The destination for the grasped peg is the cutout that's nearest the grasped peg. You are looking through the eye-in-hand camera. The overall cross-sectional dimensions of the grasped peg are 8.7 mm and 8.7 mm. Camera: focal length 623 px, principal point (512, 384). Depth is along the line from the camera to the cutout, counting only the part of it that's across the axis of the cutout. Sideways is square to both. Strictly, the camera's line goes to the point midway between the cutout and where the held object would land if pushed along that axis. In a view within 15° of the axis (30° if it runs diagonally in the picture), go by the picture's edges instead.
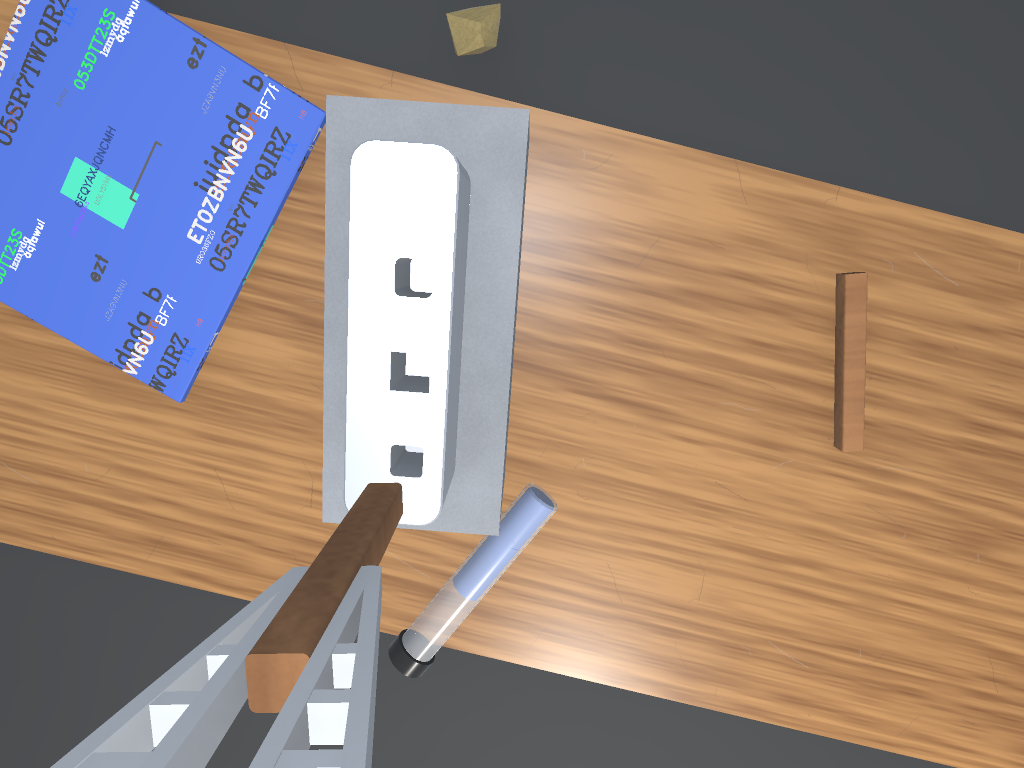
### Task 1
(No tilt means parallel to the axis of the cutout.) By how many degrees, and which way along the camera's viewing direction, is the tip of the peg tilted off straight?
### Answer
3° away from the camera

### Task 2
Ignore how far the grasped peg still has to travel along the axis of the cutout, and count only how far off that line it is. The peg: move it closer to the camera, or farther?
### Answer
Closer

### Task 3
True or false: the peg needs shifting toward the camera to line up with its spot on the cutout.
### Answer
True

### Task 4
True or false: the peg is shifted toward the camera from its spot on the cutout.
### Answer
False

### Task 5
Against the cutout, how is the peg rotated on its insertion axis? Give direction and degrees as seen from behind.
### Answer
Anticlockwise 5°

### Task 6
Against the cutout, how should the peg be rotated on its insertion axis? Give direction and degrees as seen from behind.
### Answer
Clockwise 5°

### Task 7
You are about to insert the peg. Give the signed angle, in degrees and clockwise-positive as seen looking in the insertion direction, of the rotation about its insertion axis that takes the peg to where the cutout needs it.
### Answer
+5°
